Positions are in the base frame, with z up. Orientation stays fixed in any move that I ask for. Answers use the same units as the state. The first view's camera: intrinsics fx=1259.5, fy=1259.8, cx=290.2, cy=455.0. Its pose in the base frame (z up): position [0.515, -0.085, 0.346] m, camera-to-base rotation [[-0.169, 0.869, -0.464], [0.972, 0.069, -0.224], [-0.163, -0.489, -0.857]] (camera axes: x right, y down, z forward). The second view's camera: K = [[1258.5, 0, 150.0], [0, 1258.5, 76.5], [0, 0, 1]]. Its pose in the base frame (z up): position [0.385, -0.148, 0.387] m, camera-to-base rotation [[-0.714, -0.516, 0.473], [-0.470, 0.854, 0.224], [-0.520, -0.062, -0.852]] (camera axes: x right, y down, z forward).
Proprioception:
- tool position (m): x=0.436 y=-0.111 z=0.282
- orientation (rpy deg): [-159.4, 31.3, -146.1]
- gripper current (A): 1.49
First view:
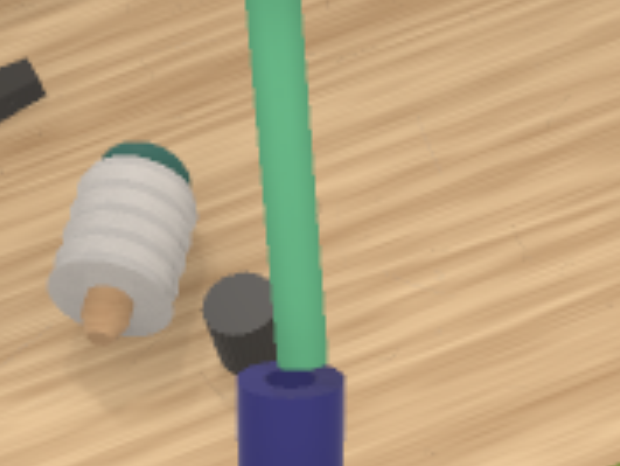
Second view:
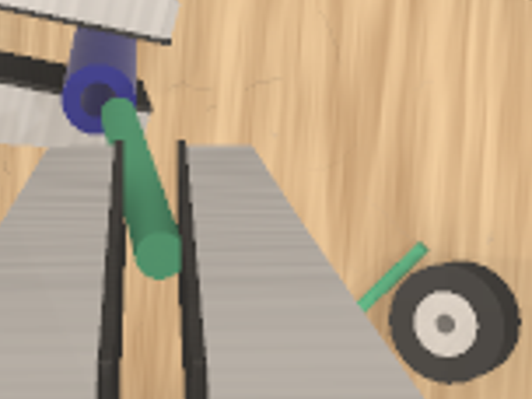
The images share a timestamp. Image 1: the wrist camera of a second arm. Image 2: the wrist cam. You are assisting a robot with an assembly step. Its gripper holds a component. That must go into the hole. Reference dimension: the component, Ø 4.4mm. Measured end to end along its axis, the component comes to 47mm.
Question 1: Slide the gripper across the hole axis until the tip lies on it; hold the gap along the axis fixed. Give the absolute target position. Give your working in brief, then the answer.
Now at x=0.436 y=-0.111 z=0.282
Move by x=0.002 y=0.000 z=0.002
x: 0.436 + 0.002 = 0.438
y: -0.111 + 0.000 = -0.111
z: 0.282 + 0.002 = 0.284
Final answer: x=0.438 y=-0.111 z=0.284
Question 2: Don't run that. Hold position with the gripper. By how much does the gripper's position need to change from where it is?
x=0.000 y=0.000 z=0.000
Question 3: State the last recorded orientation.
[-159.4, 31.3, -146.1]
